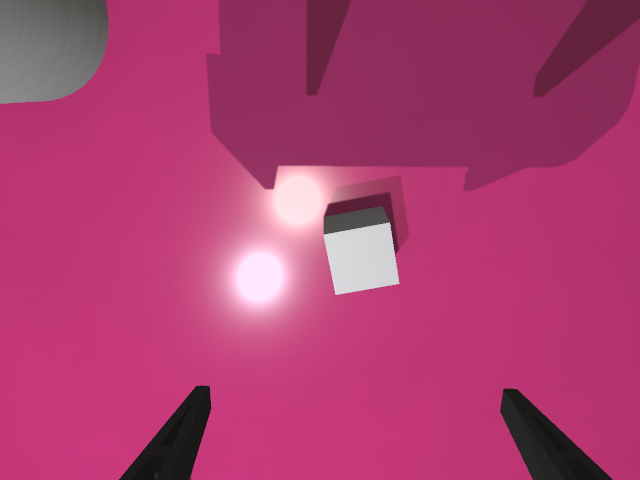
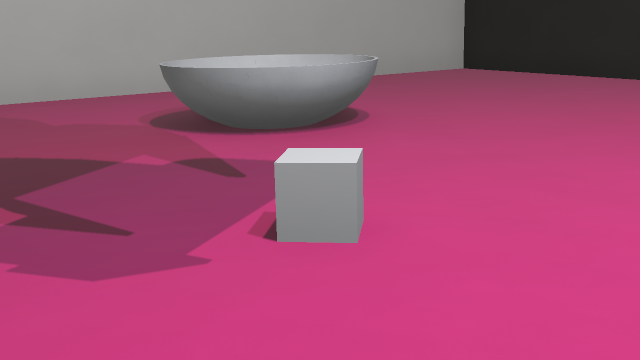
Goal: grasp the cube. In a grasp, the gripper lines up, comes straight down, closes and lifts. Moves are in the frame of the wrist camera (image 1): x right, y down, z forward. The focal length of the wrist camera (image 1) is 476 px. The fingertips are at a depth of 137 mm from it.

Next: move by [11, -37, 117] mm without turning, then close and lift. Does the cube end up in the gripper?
Yes
